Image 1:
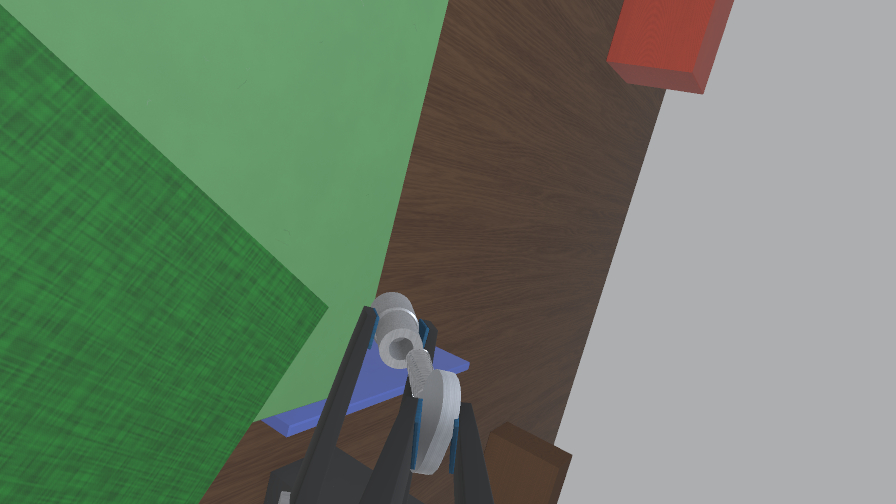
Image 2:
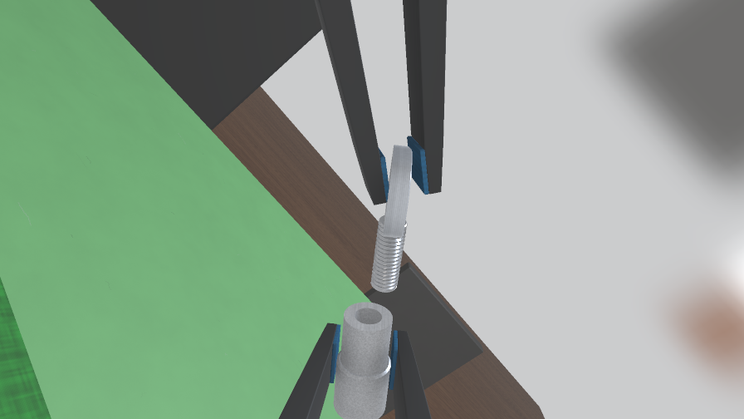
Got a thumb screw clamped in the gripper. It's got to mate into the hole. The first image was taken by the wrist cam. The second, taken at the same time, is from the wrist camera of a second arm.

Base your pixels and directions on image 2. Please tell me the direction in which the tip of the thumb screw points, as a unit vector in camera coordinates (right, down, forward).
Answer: [-0.10, 0.86, 0.49]
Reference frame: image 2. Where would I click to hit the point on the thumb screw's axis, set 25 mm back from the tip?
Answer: [392, 226]
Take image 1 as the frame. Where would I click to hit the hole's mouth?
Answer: [401, 348]
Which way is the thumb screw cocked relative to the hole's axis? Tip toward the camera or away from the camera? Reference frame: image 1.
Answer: Toward
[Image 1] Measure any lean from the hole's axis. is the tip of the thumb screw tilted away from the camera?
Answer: no
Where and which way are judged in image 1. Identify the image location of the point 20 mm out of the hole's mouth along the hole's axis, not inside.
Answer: [407, 370]
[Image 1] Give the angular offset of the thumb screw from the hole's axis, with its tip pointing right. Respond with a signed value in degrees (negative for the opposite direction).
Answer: 3
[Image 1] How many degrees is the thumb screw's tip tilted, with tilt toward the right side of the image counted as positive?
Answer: 3°
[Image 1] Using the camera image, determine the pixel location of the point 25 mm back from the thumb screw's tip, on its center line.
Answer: [426, 396]
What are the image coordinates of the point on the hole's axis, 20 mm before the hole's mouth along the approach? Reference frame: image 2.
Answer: [373, 269]
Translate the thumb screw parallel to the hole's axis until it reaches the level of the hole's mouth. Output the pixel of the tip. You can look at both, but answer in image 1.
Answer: [413, 345]
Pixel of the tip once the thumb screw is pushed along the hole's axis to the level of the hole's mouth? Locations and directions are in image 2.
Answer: [380, 312]
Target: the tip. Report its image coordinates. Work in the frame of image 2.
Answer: [383, 284]
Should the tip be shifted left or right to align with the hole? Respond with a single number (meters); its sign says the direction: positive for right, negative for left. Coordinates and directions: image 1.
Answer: -0.005
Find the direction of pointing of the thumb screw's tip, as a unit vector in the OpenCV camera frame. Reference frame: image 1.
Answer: [-0.17, -0.38, 0.91]
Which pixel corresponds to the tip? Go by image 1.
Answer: [417, 358]
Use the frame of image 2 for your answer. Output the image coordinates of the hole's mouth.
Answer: [368, 316]
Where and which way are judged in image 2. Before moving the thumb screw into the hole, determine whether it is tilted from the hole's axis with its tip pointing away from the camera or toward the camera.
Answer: Away
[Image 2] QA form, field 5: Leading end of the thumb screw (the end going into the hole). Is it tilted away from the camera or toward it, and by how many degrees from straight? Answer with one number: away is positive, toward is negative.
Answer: 7°
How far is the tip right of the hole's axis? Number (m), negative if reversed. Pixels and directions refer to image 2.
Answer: 0.005
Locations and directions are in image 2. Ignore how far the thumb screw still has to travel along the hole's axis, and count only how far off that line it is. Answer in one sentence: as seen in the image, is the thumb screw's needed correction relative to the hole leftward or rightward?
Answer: Its needed correction is leftward.
